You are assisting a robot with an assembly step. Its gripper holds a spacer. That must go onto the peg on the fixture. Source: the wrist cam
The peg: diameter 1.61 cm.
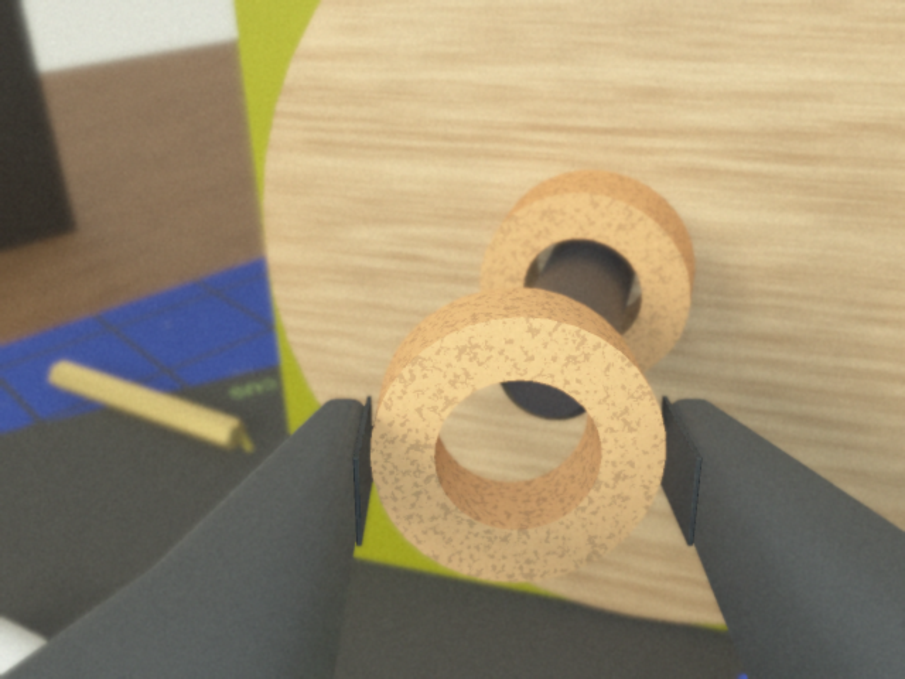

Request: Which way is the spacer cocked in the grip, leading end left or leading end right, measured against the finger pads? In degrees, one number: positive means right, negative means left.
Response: 0

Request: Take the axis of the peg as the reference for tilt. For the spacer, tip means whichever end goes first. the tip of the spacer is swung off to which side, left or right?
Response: left

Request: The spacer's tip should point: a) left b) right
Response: b

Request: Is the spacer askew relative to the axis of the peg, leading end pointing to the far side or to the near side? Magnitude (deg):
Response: Far side, 14°

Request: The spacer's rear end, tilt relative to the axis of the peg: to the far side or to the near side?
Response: Near side

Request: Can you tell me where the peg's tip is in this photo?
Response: (546, 382)

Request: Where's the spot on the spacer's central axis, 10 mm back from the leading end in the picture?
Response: (516, 447)

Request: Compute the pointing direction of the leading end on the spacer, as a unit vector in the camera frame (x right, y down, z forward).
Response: [0.00, -0.34, 0.94]

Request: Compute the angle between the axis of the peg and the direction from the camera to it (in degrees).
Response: 33°

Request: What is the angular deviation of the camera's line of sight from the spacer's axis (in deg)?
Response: 25°

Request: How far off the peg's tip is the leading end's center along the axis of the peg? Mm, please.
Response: 9.9 mm

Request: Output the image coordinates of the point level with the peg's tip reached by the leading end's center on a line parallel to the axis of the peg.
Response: (527, 378)

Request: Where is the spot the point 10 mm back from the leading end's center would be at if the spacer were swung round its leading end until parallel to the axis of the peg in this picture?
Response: (493, 456)
